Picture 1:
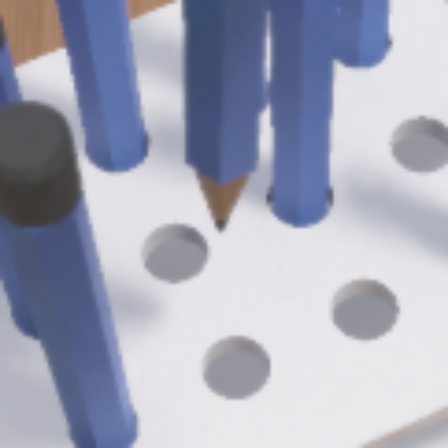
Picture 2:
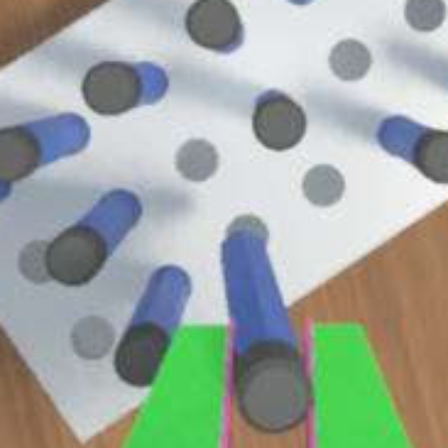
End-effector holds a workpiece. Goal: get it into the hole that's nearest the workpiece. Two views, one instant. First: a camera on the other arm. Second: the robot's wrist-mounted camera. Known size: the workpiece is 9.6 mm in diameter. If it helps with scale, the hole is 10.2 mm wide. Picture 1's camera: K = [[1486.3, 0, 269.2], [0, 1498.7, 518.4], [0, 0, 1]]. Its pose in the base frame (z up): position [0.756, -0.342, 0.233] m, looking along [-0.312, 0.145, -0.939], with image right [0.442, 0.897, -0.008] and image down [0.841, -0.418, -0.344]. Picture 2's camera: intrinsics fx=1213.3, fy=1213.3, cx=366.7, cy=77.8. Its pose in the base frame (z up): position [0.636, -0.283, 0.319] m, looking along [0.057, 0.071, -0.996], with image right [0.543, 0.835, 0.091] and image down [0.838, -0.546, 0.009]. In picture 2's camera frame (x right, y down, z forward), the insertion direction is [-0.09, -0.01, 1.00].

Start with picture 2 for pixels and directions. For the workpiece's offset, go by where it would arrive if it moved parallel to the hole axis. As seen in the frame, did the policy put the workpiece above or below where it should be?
Above

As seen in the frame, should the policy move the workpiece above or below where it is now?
Below

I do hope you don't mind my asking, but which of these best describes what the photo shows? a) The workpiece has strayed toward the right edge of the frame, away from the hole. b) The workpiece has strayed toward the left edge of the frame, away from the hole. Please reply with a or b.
b

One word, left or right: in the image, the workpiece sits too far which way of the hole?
left

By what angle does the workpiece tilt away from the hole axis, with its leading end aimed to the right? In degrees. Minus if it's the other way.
-4

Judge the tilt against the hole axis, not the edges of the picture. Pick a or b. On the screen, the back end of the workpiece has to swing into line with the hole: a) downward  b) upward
b
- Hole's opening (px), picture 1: [236, 367]
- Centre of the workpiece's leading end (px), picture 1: [220, 229]
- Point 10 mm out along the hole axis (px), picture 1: [234, 335]
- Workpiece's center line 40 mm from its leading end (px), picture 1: [225, 47]
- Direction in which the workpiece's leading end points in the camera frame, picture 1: [-0.05, 0.28, 0.96]
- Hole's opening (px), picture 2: [247, 235]
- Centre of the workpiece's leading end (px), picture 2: [237, 232]
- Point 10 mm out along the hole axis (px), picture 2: [246, 242]
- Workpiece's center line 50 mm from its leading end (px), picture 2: [251, 291]
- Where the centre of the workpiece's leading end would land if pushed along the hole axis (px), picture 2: [239, 215]
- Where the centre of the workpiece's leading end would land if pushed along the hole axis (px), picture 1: [228, 336]
